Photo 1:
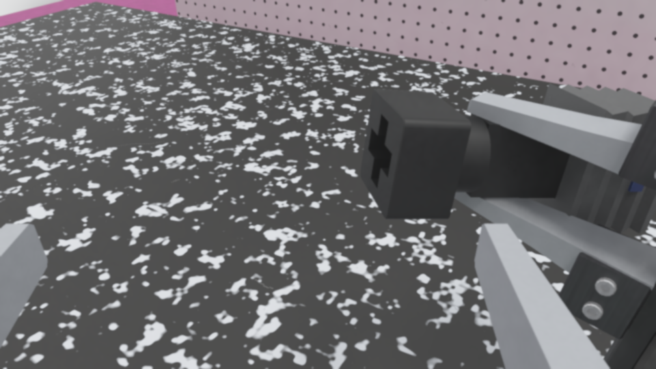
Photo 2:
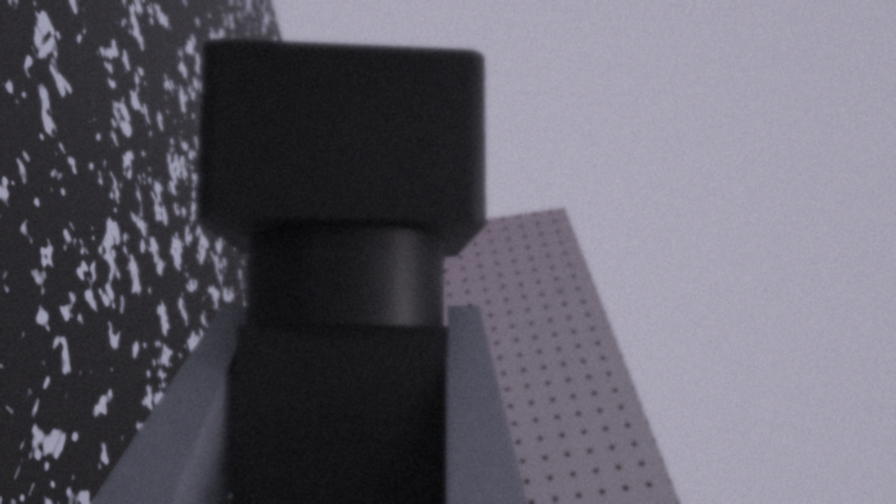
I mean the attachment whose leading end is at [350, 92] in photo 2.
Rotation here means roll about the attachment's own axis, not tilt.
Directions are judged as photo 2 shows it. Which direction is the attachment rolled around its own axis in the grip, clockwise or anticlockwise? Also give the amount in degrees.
6° clockwise
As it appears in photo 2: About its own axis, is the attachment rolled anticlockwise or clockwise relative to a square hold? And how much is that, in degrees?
6° clockwise
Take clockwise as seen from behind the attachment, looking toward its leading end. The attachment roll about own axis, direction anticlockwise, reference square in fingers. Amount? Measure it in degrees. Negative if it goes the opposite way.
-6
